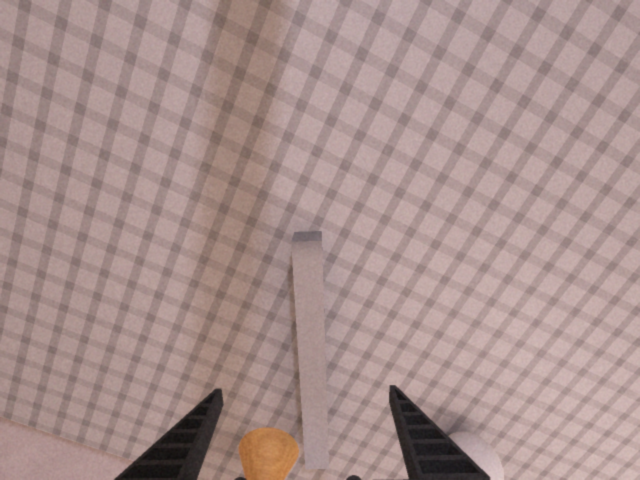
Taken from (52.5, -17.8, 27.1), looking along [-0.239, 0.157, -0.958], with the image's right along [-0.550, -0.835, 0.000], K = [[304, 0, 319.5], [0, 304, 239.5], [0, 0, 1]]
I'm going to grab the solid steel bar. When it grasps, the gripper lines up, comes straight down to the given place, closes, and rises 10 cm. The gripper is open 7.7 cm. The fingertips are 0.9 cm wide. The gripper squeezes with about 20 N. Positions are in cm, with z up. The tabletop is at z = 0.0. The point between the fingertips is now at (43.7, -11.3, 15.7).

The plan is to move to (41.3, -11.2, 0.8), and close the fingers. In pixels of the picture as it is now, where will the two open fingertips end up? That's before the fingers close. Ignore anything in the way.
(286, 291) and (367, 289)

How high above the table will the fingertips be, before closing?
0.8 cm

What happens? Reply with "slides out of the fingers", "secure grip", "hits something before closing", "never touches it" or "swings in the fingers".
swings in the fingers
